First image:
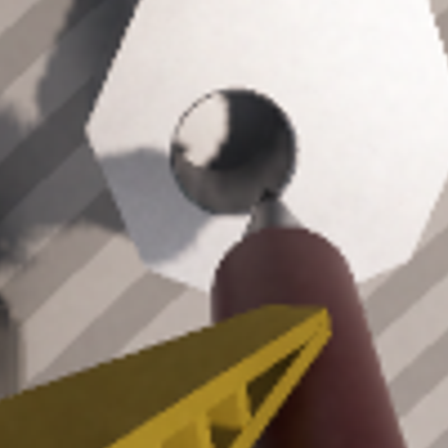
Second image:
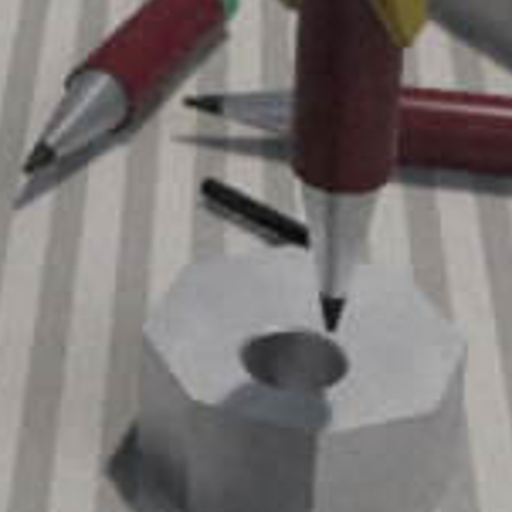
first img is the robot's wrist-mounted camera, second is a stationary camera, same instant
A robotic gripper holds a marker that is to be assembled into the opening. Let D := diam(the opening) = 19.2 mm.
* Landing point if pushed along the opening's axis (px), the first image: (263, 183)
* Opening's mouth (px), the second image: (293, 358)
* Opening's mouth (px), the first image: (234, 153)
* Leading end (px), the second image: (330, 329)
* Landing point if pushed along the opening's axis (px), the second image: (328, 360)

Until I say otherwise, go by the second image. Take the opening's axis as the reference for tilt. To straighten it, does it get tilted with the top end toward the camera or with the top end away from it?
Top away

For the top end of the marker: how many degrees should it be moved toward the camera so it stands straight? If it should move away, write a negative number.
-6°

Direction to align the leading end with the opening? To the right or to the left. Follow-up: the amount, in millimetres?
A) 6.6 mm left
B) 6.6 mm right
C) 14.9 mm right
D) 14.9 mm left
A

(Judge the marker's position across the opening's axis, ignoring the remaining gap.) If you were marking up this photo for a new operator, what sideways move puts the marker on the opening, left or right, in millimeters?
Left, 6.6 mm
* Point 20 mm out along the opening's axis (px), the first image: (248, 188)

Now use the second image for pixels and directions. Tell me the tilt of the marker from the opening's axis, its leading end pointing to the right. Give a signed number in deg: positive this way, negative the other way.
0
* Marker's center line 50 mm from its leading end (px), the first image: (290, 335)
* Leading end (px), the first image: (268, 195)
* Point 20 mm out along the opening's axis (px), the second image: (298, 268)

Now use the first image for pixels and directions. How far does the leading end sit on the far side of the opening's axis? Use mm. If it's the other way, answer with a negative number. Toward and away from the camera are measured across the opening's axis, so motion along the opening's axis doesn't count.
+6.2
